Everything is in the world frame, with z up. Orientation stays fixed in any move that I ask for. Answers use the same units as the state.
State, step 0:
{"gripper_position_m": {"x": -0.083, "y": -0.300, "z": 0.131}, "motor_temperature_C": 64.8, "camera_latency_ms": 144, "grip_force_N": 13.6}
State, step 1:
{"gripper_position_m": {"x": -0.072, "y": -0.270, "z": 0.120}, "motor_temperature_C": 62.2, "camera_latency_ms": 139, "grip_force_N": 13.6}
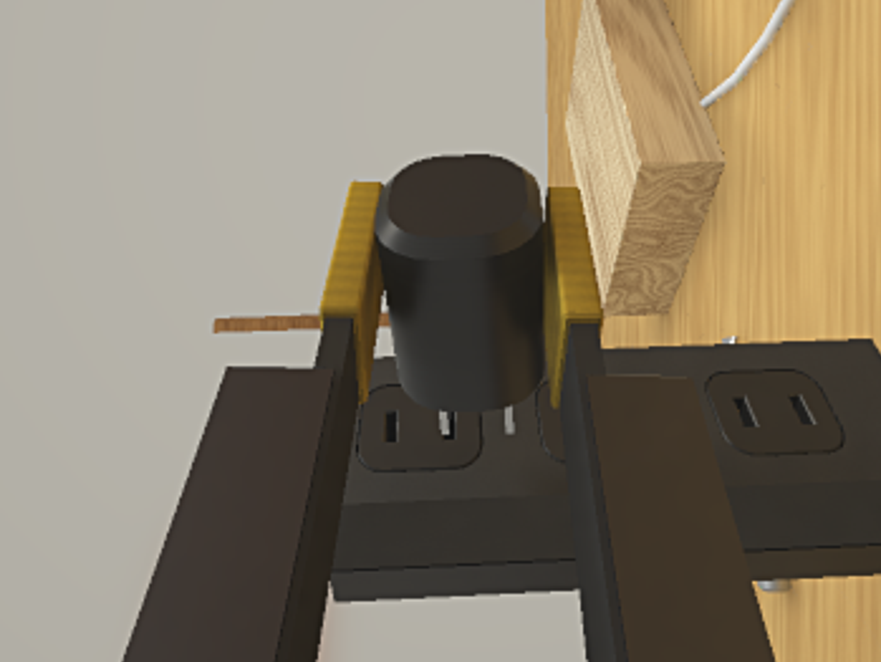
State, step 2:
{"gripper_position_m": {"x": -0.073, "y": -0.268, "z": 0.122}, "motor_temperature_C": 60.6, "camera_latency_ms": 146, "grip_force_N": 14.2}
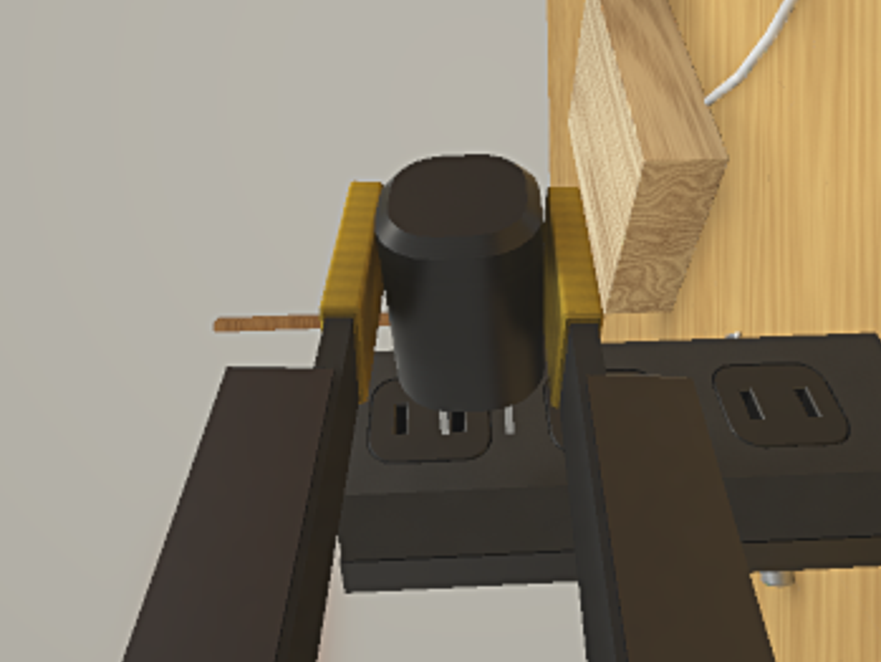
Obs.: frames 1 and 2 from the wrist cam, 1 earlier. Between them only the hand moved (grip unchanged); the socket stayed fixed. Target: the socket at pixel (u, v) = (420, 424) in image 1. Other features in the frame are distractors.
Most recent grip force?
14.2 N
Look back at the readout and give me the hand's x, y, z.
{"x": -0.073, "y": -0.268, "z": 0.122}
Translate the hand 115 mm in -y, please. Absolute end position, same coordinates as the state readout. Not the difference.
{"x": -0.073, "y": -0.383, "z": 0.122}
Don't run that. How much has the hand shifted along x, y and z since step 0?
{"x": 0.010, "y": 0.032, "z": -0.009}
